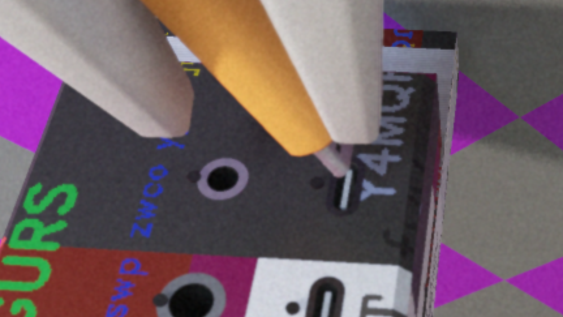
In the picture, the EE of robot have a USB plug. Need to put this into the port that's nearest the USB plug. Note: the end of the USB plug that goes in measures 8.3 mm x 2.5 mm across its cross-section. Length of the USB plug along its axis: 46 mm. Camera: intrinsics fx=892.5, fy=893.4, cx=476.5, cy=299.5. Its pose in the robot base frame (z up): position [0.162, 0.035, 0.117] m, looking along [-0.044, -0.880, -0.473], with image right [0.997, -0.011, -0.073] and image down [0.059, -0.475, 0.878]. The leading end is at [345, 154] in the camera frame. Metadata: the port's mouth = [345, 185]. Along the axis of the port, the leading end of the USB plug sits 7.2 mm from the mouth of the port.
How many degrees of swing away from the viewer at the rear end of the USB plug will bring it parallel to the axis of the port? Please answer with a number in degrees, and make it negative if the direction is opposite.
-10
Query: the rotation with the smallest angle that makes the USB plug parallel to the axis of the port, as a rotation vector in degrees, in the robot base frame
[1, 0, -25]
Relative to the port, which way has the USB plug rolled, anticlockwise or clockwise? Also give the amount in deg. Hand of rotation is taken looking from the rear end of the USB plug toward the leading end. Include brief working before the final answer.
Across its leading end, its midline runs from [338, 156] to [353, 151]
Matched to the port, that would run from [338, 156] to [353, 152]
So it's rolled about 1° anticlockwise
Answer: 1° anticlockwise
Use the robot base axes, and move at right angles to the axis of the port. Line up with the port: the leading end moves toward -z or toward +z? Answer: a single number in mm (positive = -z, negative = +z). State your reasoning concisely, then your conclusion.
Move to the right ≈ -1.0 mm, along [0.95, 0.00, -0.32]
Move away from the viewer ≈ 0.1 mm, along [-0.32, 0.00, -0.95]
z: -1.0 × -0.32 + 0.1 × -0.95 = 0.2 mm
Answer: -0.2
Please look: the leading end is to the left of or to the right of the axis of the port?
right
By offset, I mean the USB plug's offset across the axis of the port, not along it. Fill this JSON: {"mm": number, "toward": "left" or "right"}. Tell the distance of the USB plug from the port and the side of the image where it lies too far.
{"mm": 1.0, "toward": "right"}
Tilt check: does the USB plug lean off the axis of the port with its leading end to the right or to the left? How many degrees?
23° right
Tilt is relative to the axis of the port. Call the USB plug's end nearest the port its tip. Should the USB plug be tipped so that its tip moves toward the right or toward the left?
Its tip should move toward the left.
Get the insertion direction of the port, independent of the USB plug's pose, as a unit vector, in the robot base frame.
[0.00, -1.00, 0.00]
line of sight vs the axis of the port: 37°
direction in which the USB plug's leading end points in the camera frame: [0.42, 0.47, 0.77]
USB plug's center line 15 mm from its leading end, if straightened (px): [328, 79]
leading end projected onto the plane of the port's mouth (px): [352, 184]
